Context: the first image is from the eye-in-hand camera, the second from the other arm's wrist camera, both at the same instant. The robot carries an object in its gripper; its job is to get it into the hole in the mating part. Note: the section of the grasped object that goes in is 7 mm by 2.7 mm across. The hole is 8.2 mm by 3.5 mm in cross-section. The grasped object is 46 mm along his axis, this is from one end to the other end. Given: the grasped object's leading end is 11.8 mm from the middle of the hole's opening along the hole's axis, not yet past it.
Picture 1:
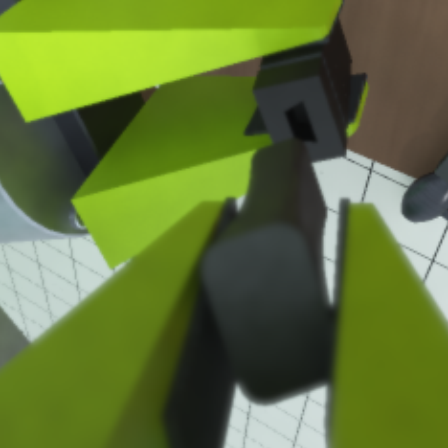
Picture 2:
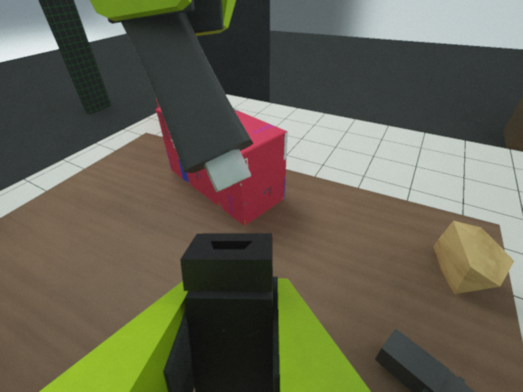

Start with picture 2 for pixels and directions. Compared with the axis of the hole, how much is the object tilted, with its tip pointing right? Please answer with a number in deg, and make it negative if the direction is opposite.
21.8
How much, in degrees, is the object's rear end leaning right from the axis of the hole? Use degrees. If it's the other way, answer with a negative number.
-21.8
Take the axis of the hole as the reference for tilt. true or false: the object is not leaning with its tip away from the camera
true
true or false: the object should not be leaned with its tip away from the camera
false
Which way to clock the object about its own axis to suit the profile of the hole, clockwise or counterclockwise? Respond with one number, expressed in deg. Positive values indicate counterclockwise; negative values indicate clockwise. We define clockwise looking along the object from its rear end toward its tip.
-2.7
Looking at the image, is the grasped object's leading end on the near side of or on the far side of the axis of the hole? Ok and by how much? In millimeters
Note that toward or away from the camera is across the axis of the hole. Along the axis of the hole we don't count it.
0.8 mm to the near side
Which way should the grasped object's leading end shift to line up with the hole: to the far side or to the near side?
far side
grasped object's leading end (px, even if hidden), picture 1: x=290, y=178
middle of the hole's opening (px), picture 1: x=300, y=124
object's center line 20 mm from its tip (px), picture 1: x=285, y=217
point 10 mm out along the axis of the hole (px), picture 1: x=293, y=163
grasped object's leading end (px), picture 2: x=232, y=184
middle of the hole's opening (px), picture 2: x=230, y=245
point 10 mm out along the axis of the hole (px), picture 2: x=227, y=193
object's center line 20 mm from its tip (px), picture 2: x=183, y=79
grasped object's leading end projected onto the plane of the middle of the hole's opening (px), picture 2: x=236, y=246
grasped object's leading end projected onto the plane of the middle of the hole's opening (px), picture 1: x=298, y=131
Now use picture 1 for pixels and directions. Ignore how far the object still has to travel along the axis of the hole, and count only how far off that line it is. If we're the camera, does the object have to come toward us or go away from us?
toward us
